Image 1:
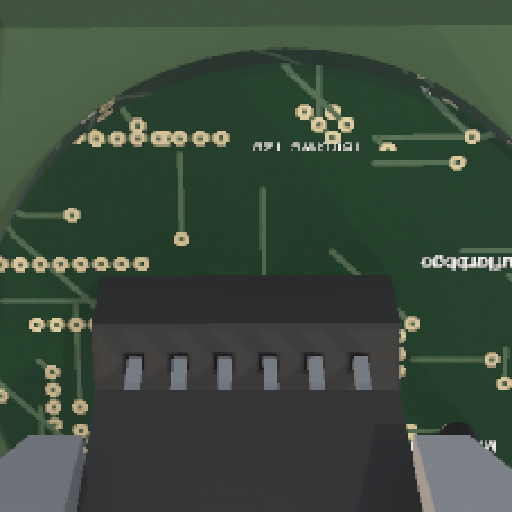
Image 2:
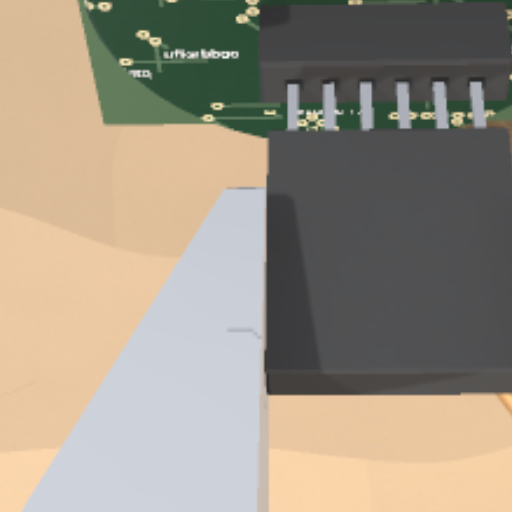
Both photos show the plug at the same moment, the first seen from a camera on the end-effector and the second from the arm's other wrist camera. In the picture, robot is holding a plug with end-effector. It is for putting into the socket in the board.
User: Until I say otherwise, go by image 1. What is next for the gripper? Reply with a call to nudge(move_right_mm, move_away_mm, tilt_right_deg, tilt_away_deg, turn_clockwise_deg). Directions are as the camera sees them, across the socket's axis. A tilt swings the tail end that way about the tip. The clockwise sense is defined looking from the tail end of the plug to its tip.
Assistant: nudge(-0.1, 0.1, 0, 0, 0)
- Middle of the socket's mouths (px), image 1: (246, 363)
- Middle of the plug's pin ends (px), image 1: (247, 363)
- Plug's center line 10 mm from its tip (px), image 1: (248, 447)
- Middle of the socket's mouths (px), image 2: (384, 84)
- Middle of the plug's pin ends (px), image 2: (383, 86)
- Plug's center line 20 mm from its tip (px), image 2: (394, 272)
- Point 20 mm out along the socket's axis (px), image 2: (394, 269)
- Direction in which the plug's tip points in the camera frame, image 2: [0.01, -0.74, 0.67]
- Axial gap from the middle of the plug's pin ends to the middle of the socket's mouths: 0 mm
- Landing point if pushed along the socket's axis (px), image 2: (383, 84)
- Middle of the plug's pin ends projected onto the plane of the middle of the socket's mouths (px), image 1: (247, 361)
